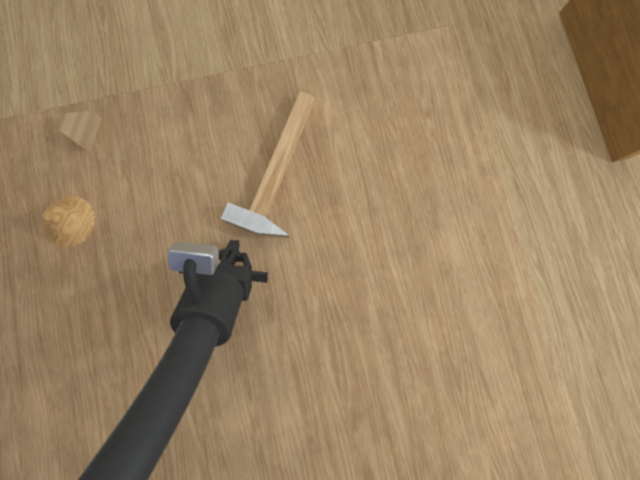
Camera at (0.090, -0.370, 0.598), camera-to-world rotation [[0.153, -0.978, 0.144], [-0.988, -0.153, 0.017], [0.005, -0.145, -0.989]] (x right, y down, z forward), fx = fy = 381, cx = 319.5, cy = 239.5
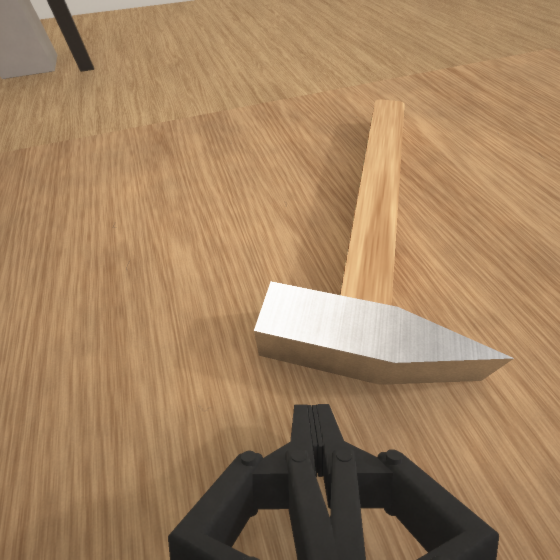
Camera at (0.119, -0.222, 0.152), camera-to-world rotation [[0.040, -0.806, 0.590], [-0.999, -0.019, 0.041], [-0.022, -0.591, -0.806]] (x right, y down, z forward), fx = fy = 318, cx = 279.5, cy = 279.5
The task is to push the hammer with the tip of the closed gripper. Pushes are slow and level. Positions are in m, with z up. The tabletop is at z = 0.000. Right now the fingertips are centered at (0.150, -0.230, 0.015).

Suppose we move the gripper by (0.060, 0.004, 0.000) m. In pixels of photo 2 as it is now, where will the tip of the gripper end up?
(302, 294)

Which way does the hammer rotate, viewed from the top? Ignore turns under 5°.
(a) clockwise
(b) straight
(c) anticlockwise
a
